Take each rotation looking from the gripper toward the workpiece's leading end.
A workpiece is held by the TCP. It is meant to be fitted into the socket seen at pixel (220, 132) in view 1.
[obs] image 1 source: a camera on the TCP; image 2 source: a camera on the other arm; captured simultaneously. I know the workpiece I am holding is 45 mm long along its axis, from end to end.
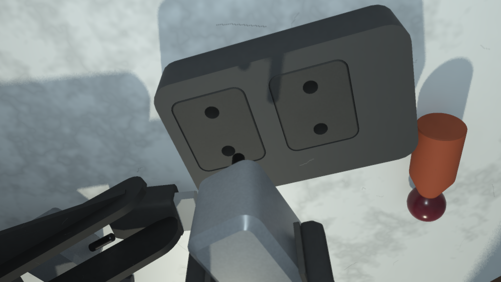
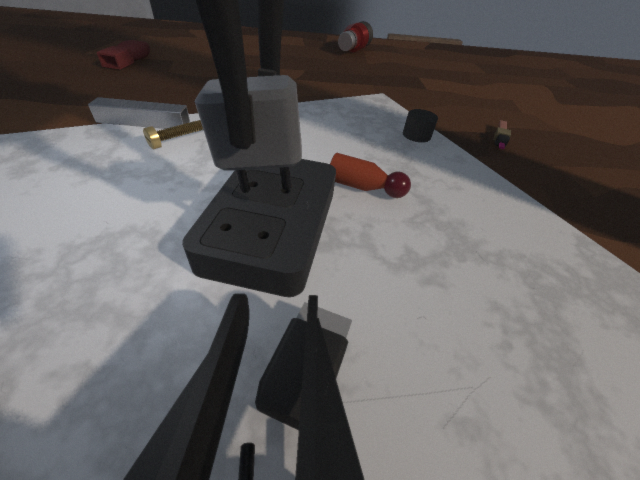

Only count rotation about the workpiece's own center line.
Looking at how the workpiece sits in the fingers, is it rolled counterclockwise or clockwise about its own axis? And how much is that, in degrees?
15° counterclockwise

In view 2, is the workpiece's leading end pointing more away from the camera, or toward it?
Away
